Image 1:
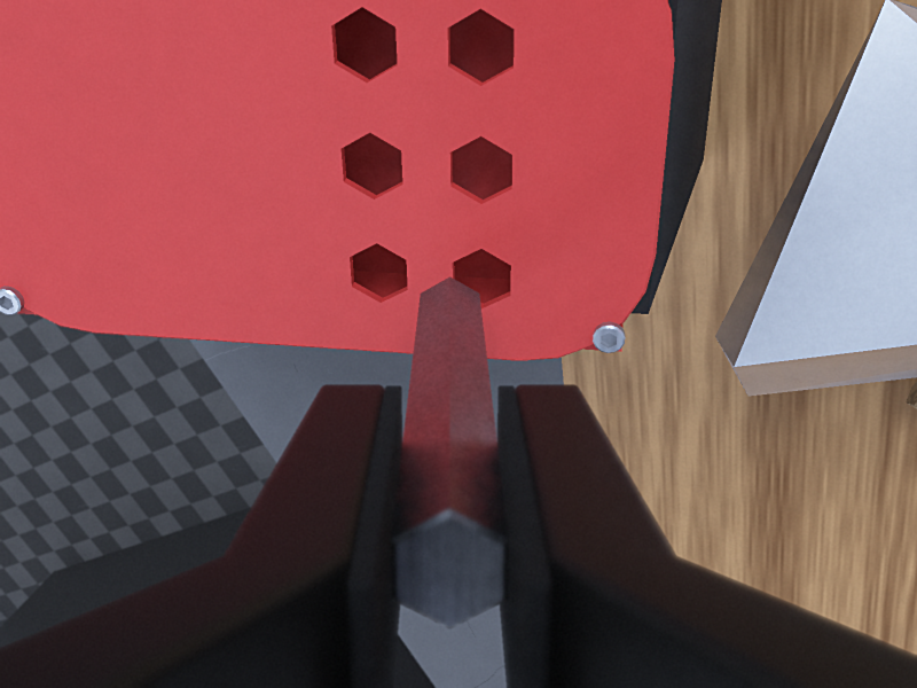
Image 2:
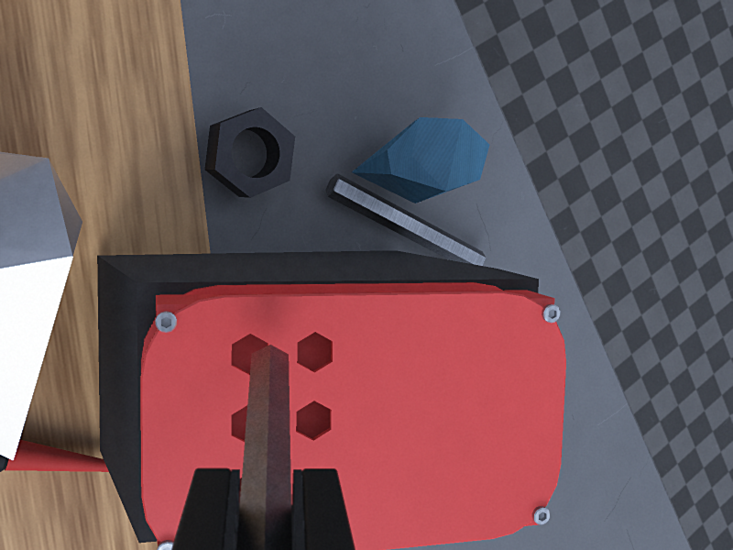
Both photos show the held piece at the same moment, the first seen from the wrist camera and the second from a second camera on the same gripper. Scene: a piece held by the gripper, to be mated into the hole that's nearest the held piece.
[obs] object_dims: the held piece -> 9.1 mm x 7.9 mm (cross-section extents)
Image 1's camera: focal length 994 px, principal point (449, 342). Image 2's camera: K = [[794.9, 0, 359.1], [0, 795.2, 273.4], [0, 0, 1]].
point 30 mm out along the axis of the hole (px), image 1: (448, 396)
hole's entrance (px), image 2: (250, 354)
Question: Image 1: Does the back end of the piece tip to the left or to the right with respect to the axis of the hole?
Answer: right
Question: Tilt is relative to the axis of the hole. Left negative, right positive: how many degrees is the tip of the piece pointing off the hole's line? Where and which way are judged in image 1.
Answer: -5°
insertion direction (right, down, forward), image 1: [0.16, -0.51, 0.85]
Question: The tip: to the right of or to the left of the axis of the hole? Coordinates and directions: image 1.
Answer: left
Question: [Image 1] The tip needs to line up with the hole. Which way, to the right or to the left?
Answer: right
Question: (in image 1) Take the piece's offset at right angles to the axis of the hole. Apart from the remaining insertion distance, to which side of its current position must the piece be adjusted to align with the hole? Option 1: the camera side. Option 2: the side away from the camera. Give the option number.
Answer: 1
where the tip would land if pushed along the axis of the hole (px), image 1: (459, 278)
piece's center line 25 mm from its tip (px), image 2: (268, 423)
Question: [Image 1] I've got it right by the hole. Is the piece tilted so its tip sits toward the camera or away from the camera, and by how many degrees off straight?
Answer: Tip away from the camera, 16°
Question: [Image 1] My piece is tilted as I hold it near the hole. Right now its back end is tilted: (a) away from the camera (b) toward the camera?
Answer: b
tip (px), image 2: (269, 362)
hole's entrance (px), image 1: (481, 279)
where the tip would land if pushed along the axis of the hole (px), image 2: (263, 353)
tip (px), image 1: (449, 309)
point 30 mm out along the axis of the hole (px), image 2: (270, 387)
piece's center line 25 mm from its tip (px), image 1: (449, 366)
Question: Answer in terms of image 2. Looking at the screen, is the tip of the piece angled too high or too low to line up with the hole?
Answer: Too high
